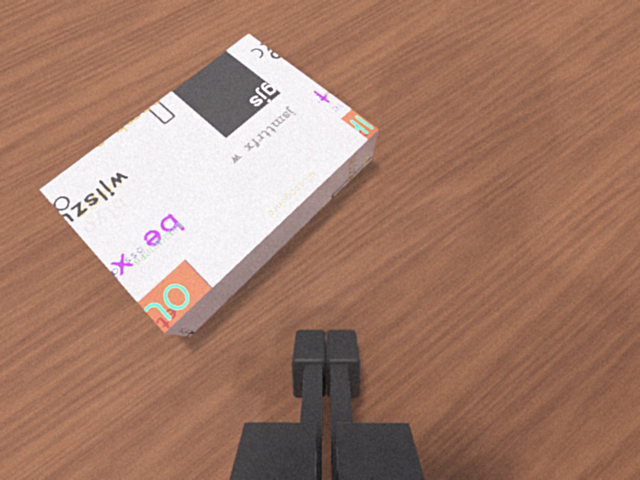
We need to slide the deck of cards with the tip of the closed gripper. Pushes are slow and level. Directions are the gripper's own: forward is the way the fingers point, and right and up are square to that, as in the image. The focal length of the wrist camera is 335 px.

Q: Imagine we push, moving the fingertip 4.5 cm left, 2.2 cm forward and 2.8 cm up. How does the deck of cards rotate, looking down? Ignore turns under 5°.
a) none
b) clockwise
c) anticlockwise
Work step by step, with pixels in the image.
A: The push goes from (326, 347) to (201, 243).
In the image, it goes mostly left.
The center of mass is at (221, 173). Projected to the push's height, it's at (224, 178).
The push's line passes below the center of mass.
Pushing left, below the center of mass, turns it clockwise.
Answer: b
